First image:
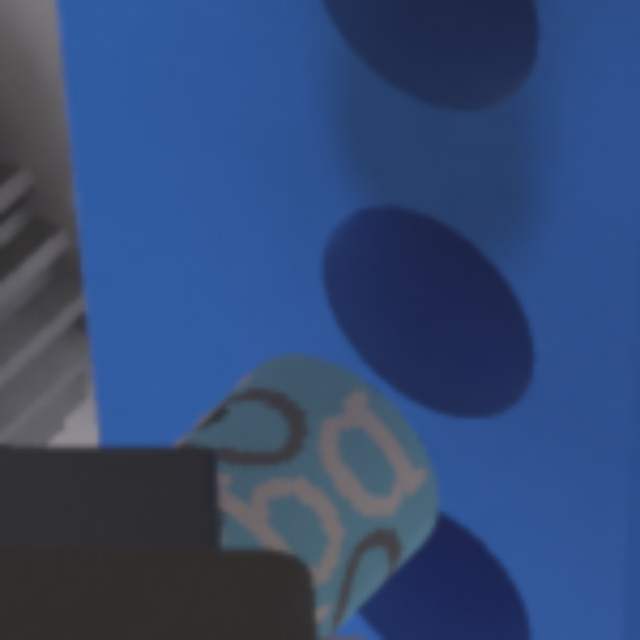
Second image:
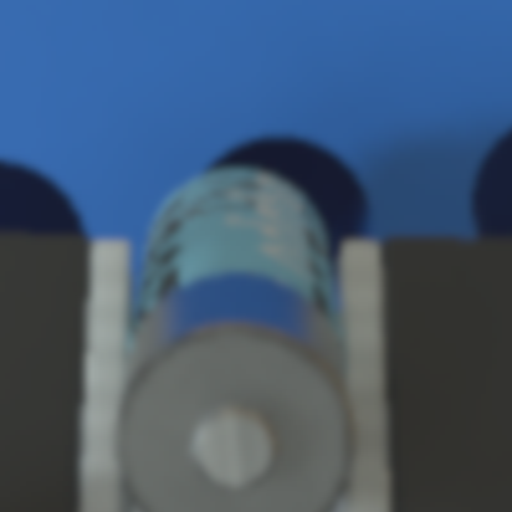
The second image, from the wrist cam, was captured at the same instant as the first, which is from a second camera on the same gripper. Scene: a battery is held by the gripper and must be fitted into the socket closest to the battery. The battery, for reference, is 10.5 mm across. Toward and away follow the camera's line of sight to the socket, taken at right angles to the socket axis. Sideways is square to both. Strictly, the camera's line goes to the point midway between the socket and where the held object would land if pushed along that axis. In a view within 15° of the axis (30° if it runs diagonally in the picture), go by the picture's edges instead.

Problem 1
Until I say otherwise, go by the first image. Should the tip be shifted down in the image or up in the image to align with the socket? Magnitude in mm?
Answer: Up, 1.6 mm
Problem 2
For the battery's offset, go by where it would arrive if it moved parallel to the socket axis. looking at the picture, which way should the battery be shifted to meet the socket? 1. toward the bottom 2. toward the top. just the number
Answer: 2
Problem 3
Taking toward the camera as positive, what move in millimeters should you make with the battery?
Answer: 1.9 mm
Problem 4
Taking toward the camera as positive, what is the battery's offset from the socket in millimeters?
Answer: -1.9 mm
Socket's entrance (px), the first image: (426, 314)
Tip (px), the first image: (342, 451)
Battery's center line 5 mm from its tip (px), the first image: (276, 516)
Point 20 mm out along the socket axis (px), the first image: (157, 581)
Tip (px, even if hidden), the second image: (236, 257)
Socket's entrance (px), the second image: (279, 227)
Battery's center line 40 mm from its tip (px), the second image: (235, 421)
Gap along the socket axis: 7.1 mm
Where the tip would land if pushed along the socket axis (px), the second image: (238, 236)
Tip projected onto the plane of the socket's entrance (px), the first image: (433, 359)
